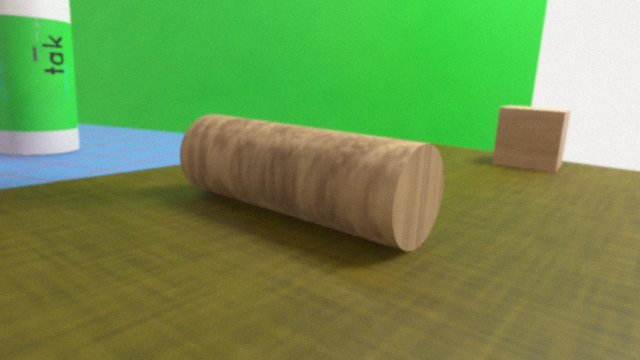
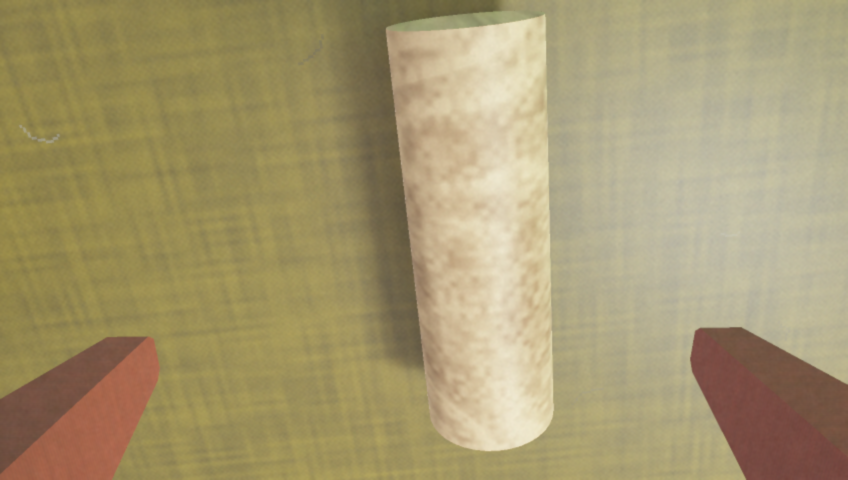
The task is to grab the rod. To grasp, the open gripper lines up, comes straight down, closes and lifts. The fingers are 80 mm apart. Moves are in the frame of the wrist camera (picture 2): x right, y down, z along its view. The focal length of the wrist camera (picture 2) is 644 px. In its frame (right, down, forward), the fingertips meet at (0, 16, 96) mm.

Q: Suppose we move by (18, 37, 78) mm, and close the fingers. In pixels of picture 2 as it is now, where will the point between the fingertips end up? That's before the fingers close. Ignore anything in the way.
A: (491, 436)

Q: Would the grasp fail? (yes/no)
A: yes

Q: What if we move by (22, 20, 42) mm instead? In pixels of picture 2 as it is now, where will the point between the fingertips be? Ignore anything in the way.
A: (527, 408)
